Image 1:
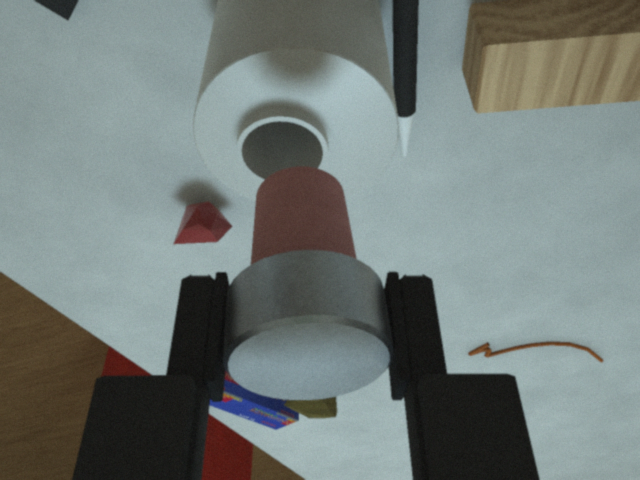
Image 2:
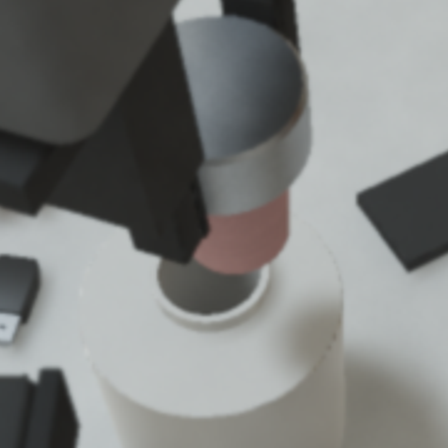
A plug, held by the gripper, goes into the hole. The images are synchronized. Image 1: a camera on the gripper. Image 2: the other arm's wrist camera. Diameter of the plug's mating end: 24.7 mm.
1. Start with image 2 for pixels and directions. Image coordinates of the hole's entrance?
(209, 271)
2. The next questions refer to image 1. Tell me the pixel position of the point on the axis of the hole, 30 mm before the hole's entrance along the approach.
(279, 226)
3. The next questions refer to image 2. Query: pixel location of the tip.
(237, 228)
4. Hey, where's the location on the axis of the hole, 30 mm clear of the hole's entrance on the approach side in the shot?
(196, 194)
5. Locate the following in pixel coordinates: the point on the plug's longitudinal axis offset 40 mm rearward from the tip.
(216, 109)
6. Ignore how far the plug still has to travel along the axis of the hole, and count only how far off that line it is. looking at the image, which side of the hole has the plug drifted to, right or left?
right
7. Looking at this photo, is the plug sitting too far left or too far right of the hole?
It's sitting too far right.
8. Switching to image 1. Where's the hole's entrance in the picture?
(282, 153)
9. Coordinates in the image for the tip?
(300, 199)
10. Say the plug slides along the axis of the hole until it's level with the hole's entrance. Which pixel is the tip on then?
(301, 121)
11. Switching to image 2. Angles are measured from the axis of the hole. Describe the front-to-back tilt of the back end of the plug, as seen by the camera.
Leaning toward the camera
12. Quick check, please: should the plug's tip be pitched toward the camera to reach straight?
Yes
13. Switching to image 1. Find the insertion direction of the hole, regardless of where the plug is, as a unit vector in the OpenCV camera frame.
[-0.01, -0.77, 0.64]
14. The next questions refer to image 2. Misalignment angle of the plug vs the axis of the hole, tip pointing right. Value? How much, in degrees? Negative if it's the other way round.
+1
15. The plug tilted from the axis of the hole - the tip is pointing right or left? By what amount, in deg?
right, 1°
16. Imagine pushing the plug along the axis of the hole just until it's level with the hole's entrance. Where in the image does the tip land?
(247, 307)
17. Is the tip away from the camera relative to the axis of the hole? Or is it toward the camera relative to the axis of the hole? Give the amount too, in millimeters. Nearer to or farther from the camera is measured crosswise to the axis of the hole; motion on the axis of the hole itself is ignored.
toward, 11.7 mm
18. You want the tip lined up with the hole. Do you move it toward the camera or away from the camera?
away
